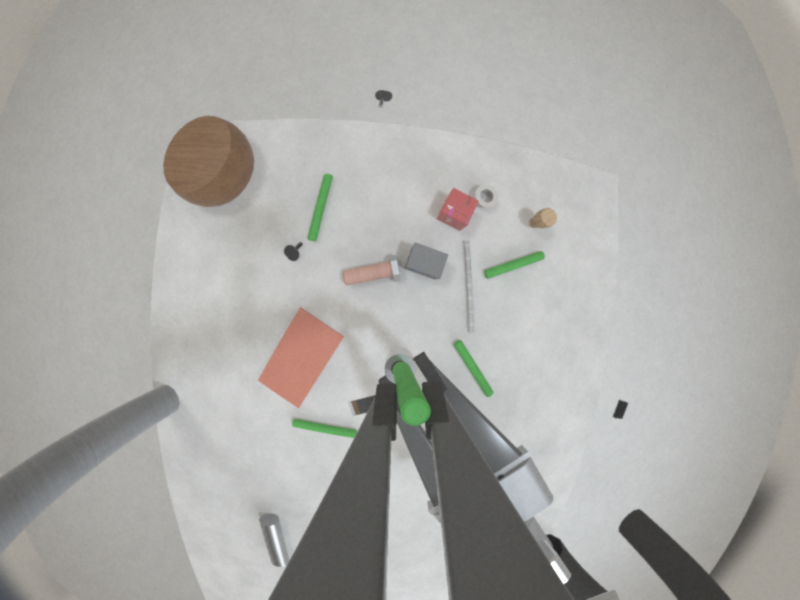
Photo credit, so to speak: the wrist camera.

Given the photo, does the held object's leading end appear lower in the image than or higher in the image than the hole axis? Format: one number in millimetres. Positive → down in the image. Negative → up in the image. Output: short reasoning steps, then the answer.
Leading end at [401, 370], hole at [399, 369]
Gap along the axis ≈ 10.7 mm
Pushed straight in, it lands at [401, 366]
Its miss has a component of 2.1 px up in the image
Scale that way ≈ 1.48 px/mm
Offset = 2.1 / 1.48 = 1.4 mm
So: -1.4
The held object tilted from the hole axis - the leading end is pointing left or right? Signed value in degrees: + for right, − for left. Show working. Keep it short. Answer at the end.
Leading end at [401, 370]
50 mm back along its center line: [408, 391]
If it were straight, that would be at [403, 391]
The difference has a component of 5.2 px right
At about 2.12 px/mm, that's 5.2 / 2.12 = 2.5 mm
Its tail end leans asin(2.5 / 50) = 3° that way, so its leading end points left
So: -3
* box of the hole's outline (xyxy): [391, 360, 408, 377]
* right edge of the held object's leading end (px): [408, 370]
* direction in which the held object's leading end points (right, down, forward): [-0.06, 0.01, 1.00]
